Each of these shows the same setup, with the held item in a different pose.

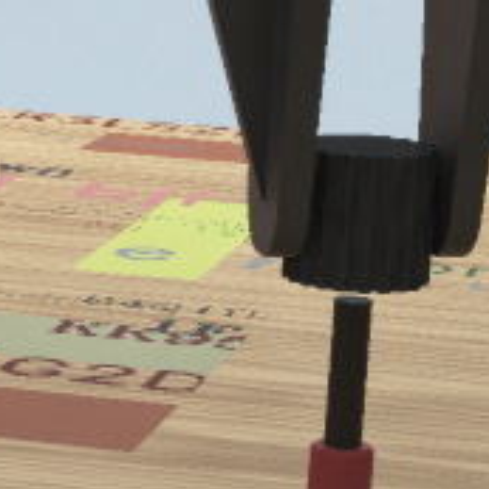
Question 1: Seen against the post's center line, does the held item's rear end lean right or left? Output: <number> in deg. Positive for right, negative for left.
0

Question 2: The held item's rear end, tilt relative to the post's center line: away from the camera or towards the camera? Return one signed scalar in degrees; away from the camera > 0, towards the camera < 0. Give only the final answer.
0
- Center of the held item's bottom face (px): (355, 278)
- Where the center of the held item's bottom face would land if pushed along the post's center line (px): (353, 299)
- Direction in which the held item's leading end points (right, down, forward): [-0.04, 0.94, 0.33]

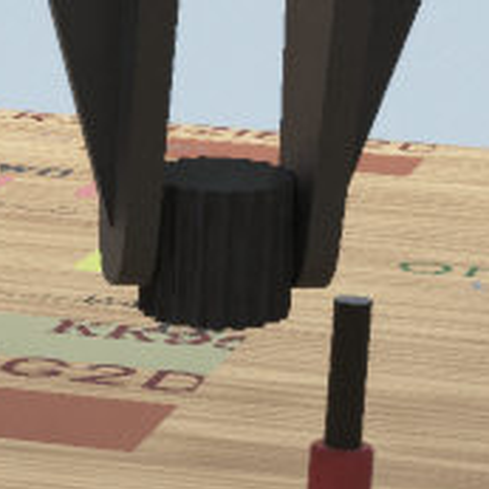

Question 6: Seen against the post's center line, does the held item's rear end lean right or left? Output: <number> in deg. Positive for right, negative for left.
-1

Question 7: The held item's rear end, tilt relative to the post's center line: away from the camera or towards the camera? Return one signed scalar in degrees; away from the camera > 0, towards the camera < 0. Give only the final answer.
-4
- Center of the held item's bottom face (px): (213, 309)
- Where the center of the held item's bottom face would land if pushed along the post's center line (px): (213, 315)
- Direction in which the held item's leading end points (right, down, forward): [-0.02, 0.92, 0.39]

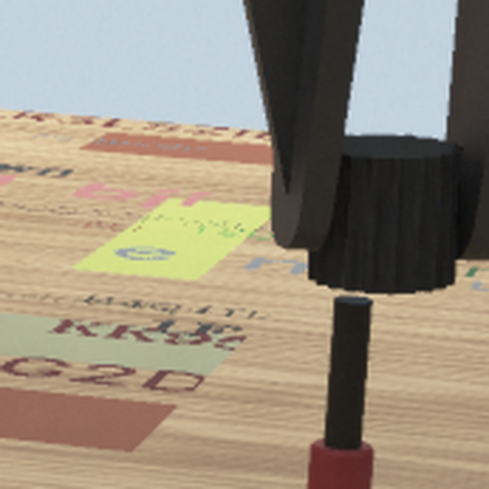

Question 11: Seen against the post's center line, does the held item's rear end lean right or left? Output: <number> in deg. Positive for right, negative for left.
-2

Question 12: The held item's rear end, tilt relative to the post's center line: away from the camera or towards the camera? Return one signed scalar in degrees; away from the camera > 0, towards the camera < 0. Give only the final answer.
-1
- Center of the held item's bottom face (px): (381, 278)
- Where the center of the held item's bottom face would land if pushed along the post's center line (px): (379, 298)
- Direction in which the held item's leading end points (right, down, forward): [-0.01, 0.94, 0.34]

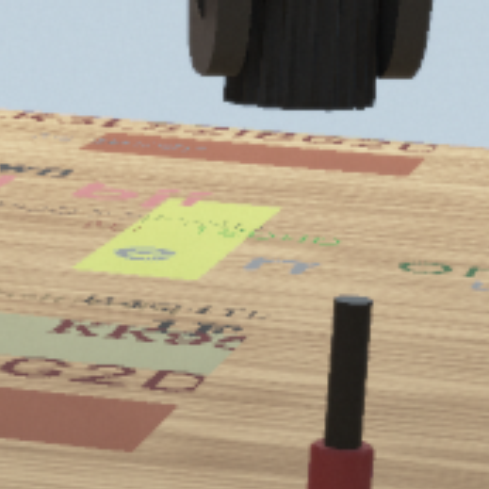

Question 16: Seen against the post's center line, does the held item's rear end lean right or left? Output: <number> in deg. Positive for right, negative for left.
-1

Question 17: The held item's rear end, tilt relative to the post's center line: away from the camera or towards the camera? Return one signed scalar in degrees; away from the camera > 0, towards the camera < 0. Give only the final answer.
2
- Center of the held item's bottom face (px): (298, 102)
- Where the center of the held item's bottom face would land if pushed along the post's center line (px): (285, 299)
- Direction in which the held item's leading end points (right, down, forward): [-0.03, 0.96, 0.29]

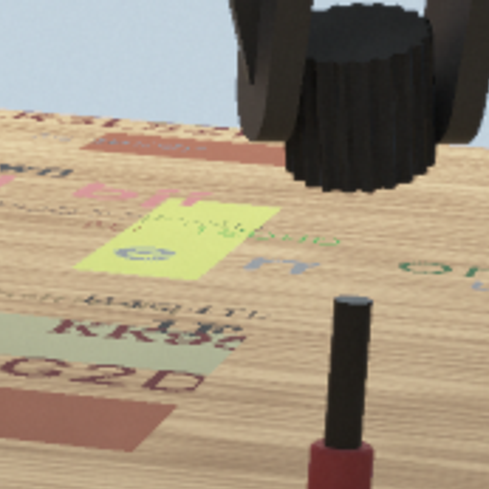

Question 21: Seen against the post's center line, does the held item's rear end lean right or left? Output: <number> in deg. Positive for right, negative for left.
-7

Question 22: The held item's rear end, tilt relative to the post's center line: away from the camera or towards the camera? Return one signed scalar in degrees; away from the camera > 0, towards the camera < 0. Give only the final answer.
-16
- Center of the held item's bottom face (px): (361, 160)
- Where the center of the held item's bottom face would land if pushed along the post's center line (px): (350, 304)
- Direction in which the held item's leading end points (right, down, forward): [0.11, 0.82, 0.57]

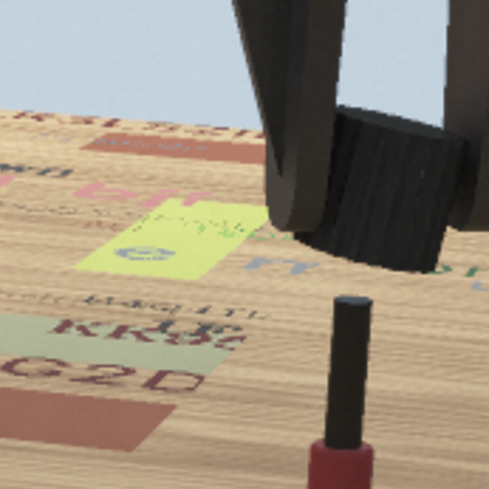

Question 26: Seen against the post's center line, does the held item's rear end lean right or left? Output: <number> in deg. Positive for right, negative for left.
10

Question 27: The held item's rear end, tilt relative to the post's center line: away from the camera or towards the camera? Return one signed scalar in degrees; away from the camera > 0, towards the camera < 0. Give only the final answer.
2
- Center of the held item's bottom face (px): (363, 253)
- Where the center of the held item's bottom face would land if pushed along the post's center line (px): (360, 296)
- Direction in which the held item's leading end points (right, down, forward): [-0.22, 0.93, 0.30]

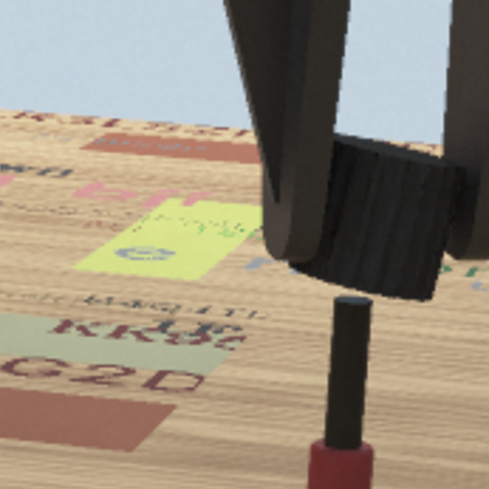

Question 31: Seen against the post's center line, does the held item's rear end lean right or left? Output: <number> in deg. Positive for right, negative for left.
10

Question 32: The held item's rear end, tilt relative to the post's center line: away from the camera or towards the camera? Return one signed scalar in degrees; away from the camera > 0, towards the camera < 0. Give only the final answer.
4
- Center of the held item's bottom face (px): (360, 281)
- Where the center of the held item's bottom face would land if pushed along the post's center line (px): (358, 302)
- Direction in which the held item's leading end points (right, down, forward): [-0.22, 0.93, 0.28]

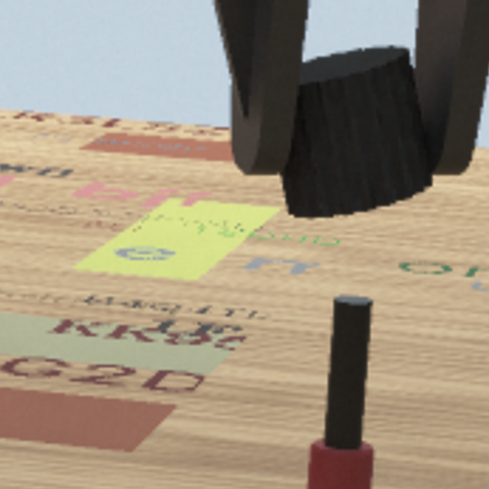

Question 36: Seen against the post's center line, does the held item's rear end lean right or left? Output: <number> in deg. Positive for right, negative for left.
-15

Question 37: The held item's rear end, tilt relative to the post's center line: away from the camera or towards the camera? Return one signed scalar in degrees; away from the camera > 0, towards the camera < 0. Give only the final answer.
-3
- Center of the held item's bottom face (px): (360, 196)
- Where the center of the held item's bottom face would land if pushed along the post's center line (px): (352, 295)
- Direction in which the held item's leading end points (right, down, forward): [0.23, 0.91, 0.34]
